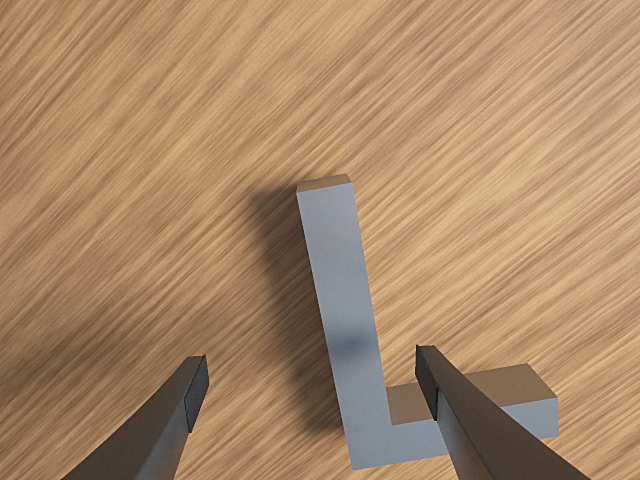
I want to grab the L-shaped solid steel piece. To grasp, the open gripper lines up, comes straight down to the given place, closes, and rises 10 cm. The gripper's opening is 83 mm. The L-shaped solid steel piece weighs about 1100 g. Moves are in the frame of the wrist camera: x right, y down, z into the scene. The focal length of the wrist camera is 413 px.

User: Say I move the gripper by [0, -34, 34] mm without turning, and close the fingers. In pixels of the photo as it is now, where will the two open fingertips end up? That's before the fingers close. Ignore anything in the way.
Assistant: [226, 277] and [398, 269]

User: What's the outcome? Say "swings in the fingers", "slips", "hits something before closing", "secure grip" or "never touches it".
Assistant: swings in the fingers

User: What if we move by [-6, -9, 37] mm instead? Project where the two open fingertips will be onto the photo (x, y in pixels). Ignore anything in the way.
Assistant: [216, 326] and [385, 319]
